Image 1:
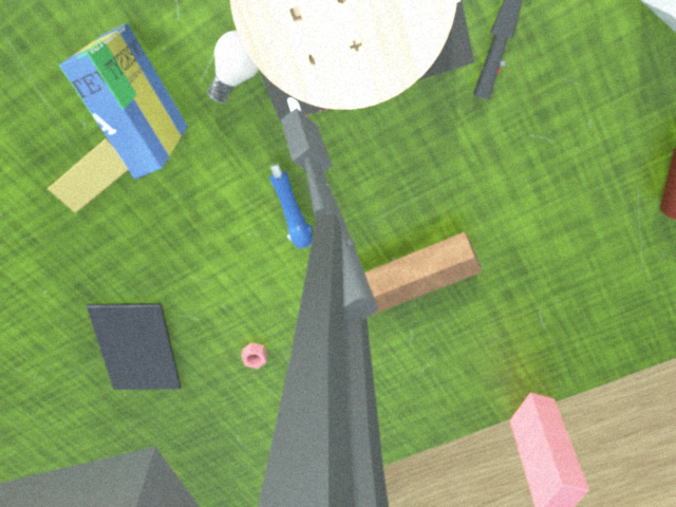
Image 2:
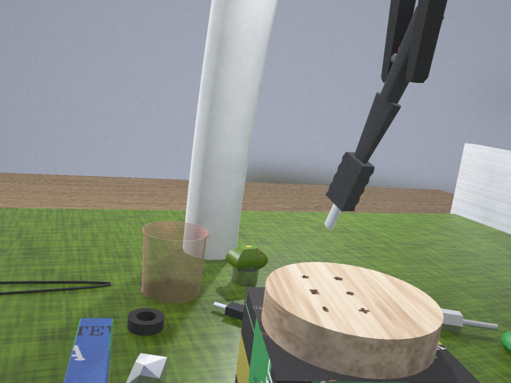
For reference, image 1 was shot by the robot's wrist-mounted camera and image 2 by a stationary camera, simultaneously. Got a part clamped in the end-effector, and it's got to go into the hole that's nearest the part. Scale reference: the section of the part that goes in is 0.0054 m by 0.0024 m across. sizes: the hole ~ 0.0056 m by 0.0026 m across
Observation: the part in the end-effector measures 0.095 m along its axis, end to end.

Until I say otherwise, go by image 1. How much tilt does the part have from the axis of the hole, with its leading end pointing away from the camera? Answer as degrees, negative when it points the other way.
-12
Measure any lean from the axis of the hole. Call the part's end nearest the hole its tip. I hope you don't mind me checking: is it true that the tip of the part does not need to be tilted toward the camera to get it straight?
Yes
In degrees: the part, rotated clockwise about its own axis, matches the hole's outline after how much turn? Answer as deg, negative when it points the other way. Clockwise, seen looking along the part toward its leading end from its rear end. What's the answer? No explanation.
22
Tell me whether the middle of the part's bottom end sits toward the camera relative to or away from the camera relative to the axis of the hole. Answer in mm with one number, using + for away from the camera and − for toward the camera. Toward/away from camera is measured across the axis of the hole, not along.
5
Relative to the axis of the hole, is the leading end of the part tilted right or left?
left
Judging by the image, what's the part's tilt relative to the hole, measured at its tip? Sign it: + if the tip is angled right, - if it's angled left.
-17°
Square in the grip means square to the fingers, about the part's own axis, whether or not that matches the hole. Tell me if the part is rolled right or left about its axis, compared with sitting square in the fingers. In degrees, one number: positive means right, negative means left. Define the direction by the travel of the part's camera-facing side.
-24
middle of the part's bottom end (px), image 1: (293, 102)
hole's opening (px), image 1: (311, 60)
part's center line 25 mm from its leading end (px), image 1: (306, 145)
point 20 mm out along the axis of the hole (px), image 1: (309, 74)
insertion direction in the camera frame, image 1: [0.01, -0.54, 0.84]
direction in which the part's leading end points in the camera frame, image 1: [-0.23, -0.72, 0.65]
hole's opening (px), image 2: (325, 309)
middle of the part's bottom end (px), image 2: (328, 226)
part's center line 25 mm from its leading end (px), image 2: (350, 179)
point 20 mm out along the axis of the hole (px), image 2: (332, 269)
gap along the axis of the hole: 41 mm
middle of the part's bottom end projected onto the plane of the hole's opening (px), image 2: (315, 311)
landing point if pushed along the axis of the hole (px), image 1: (300, 69)
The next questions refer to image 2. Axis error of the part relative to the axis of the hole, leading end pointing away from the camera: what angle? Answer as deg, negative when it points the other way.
15
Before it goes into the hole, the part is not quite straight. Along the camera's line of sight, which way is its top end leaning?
Toward the camera
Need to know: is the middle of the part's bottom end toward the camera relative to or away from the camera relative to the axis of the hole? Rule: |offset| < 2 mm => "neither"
toward
